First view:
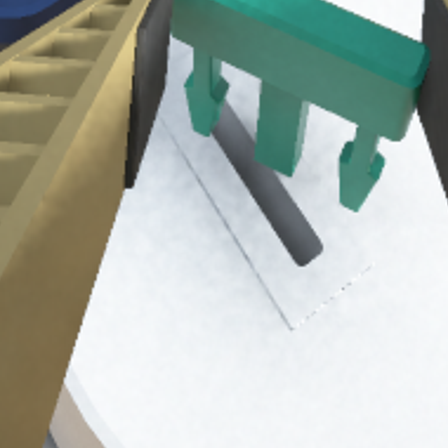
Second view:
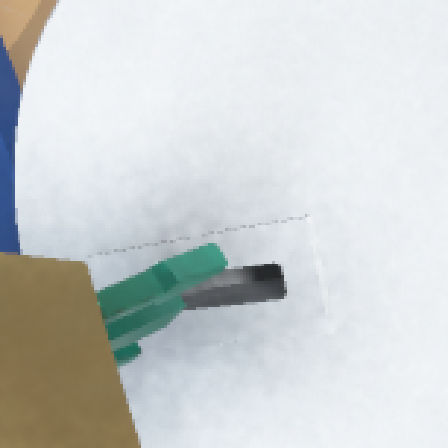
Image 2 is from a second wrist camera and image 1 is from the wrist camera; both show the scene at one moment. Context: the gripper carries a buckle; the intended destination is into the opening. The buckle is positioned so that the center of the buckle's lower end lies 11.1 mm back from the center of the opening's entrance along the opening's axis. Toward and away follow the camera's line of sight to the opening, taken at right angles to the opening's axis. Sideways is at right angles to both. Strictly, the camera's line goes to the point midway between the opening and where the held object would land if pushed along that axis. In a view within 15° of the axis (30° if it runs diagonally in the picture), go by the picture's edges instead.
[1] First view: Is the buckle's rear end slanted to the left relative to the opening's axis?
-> yes
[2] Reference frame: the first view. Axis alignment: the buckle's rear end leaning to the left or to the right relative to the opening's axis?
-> left
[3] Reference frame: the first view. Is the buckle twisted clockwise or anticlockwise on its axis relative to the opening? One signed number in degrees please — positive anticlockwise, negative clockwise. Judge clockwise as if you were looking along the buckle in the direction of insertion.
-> 28
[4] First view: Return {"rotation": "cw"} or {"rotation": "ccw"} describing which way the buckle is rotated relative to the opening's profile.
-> {"rotation": "ccw"}
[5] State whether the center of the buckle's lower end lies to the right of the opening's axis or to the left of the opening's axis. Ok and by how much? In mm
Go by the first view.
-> right, 3.4 mm
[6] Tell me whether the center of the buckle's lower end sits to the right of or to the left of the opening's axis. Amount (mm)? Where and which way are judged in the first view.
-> right, 3.4 mm
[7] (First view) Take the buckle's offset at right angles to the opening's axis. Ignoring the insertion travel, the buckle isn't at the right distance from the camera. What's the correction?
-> Move it farther from the camera.
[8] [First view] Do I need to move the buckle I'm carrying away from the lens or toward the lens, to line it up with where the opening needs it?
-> I need to move it away from the lens.
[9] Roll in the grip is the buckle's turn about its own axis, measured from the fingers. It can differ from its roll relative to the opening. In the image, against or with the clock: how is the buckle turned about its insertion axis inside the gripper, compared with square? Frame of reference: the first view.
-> with the clock
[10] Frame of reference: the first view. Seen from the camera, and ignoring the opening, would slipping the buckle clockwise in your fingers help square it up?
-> No
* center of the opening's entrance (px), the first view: [252, 167]
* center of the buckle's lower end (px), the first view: [277, 158]
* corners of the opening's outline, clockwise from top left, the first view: [185, 92], [211, 77], [326, 249], [299, 270]
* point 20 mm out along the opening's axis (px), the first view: [274, 112]
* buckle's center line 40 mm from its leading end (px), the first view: [295, 20]
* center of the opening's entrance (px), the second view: [194, 292]
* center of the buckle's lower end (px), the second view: [170, 304]
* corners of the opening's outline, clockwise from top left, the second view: [113, 286], [280, 261], [288, 298], [120, 318]
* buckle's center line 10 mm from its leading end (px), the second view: [125, 325]
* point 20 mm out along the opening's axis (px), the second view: [114, 319]
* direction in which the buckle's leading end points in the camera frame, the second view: [0.78, -0.35, 0.53]
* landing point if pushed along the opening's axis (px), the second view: [214, 290]
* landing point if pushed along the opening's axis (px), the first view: [265, 187]
